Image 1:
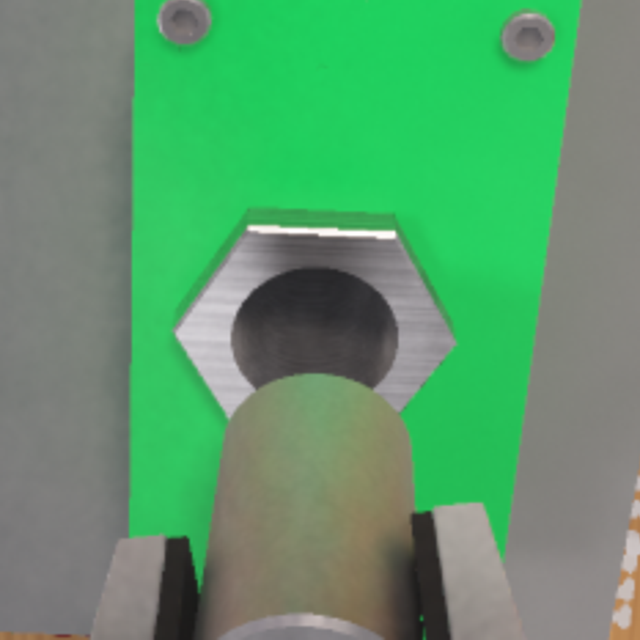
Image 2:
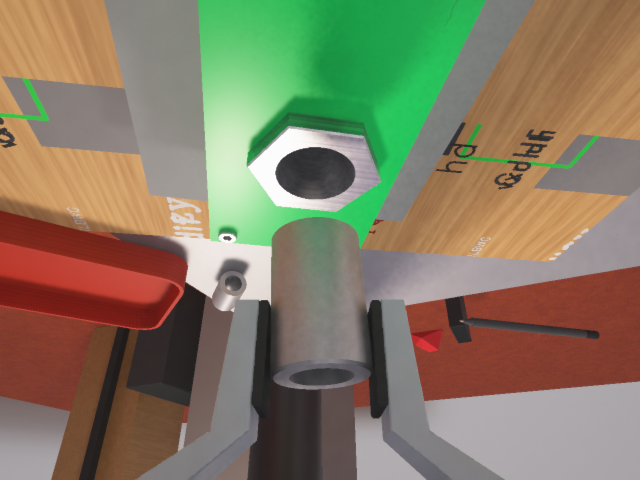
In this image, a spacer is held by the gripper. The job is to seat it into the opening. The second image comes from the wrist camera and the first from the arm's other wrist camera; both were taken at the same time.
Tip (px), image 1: (316, 453)
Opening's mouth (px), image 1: (314, 340)
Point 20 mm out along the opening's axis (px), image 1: (317, 461)
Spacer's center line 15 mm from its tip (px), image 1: (311, 570)
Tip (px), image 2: (315, 241)
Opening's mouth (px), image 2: (315, 175)
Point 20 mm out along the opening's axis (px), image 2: (314, 246)
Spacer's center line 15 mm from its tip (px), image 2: (318, 305)
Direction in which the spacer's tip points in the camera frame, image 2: [-0.05, -0.85, 0.53]
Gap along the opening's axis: 18.8 mm
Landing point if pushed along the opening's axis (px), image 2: (315, 175)
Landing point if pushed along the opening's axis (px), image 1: (314, 339)
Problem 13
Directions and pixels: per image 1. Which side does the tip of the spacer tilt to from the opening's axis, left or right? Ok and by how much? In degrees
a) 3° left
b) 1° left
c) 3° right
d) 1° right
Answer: c
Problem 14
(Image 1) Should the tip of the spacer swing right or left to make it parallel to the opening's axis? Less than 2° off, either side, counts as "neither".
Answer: Left
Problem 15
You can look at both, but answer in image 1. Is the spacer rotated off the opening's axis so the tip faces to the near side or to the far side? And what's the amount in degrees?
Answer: 0°
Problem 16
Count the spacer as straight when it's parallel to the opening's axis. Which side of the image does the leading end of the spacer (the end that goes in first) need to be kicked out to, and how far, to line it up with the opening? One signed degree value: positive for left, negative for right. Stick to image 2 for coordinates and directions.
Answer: -3°
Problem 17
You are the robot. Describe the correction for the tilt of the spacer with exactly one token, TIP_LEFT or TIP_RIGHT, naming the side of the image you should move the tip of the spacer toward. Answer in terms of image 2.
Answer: TIP_RIGHT
